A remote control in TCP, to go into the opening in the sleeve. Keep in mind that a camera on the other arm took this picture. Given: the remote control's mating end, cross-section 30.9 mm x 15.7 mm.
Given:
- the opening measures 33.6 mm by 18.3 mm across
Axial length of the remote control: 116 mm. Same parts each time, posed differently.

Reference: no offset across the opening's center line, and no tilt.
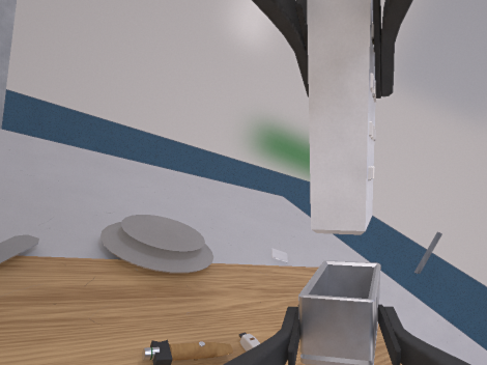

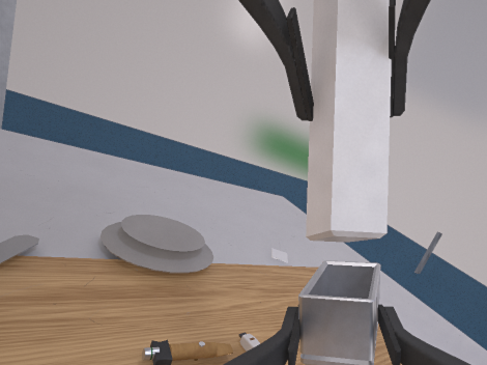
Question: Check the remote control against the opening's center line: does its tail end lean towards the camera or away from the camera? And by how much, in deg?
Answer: Away, 16°

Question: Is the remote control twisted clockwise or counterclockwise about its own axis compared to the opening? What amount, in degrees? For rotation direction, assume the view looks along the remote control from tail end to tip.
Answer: Counterclockwise, 27°

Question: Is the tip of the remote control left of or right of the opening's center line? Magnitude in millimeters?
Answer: Left, 1.3 mm

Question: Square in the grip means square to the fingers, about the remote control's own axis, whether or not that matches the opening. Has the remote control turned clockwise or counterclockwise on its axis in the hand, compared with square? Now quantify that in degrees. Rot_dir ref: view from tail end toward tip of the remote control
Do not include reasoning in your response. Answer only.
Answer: Counterclockwise, 27°
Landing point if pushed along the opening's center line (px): (340, 285)
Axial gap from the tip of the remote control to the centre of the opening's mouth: 15.1 mm

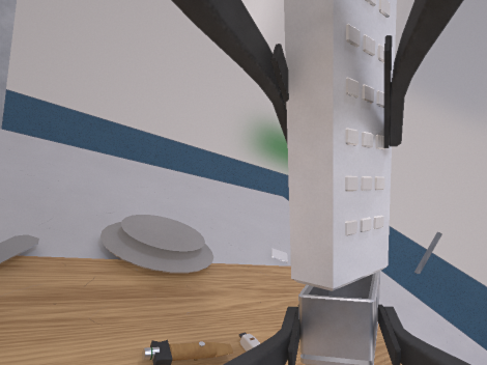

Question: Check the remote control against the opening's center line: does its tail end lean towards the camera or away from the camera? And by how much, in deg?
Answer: Away, 3°

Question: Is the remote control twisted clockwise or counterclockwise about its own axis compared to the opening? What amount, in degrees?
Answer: Clockwise, 27°

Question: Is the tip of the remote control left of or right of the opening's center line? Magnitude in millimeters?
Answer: Left, 0.7 mm

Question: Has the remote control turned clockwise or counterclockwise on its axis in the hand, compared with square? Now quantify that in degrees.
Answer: Clockwise, 27°
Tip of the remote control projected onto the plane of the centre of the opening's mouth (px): (342, 284)
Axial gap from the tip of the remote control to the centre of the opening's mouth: 2.9 mm

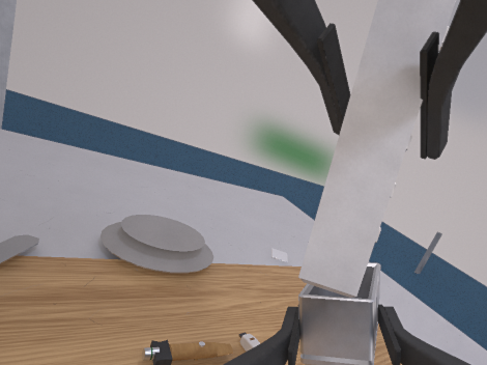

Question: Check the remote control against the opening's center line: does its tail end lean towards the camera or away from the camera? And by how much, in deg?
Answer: Away, 1°

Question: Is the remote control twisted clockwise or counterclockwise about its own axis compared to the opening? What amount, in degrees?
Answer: Counterclockwise, 3°

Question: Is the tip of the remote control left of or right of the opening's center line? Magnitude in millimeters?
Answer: Left, 3.7 mm

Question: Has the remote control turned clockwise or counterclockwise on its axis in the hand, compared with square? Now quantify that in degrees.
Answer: Counterclockwise, 21°
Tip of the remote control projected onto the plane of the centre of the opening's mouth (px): (333, 290)
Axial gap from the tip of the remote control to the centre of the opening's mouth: 5.1 mm
